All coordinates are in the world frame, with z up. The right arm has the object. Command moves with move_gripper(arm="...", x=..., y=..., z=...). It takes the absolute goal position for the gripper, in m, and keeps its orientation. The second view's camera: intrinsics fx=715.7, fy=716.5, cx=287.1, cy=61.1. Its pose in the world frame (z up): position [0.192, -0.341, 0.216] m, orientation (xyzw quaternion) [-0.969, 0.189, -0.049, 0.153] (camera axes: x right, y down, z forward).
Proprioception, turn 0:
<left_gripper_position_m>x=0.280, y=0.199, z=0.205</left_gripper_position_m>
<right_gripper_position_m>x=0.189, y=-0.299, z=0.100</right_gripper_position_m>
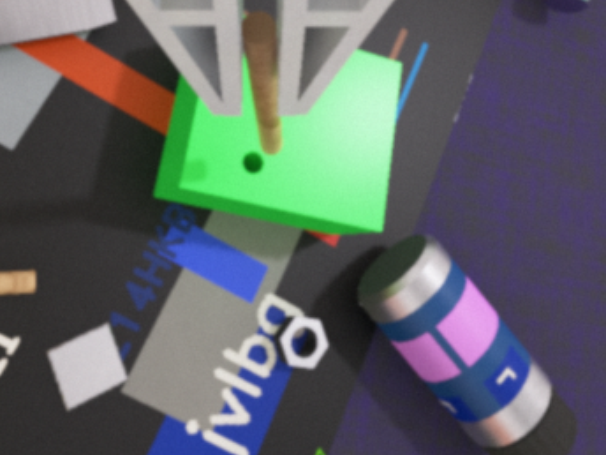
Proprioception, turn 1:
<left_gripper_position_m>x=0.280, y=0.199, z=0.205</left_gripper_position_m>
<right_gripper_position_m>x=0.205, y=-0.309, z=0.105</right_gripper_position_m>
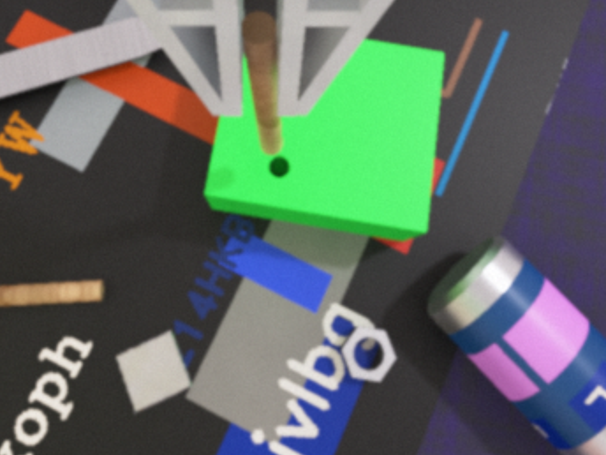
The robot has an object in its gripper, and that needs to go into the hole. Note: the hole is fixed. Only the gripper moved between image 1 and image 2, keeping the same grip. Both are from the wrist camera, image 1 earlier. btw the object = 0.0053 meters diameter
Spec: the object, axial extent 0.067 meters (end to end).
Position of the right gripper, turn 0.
x=0.189, y=-0.299, z=0.100
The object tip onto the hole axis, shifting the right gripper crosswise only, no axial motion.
move_gripper(arm="right", x=0.206, y=-0.312, z=0.105)
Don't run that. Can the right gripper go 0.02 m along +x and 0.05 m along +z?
move_gripper(arm="right", x=0.225, y=-0.309, z=0.155)
